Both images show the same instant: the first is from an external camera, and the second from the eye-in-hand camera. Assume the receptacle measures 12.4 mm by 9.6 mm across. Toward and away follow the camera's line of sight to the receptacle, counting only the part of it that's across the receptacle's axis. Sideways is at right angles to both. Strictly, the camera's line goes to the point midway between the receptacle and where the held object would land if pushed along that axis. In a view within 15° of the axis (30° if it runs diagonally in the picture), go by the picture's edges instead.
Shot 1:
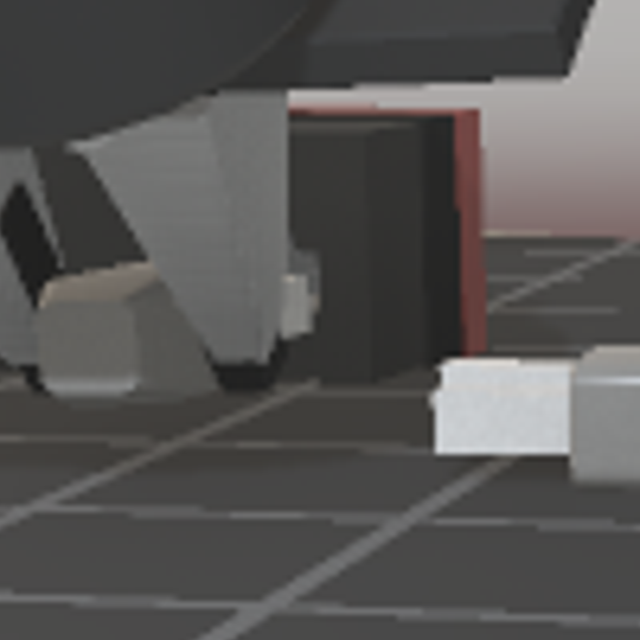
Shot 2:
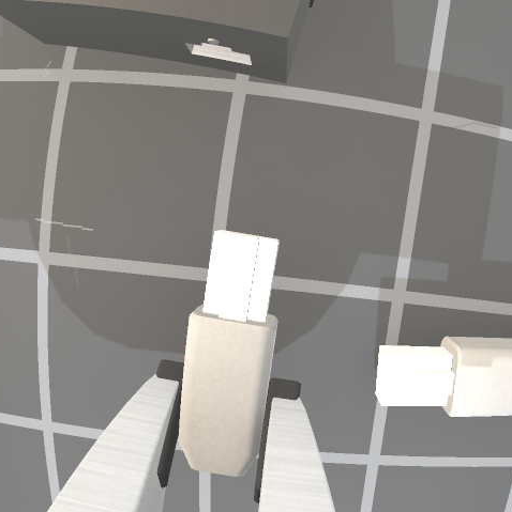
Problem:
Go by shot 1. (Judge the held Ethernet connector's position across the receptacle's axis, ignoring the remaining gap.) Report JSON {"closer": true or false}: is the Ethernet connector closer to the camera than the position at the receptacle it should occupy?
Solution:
{"closer": true}
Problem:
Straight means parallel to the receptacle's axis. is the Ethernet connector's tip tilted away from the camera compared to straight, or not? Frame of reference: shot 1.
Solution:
yes
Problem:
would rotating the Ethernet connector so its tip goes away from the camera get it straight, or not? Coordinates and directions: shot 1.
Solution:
no
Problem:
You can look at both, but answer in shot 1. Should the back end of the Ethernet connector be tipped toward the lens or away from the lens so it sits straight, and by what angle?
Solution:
Away from the lens, 3°
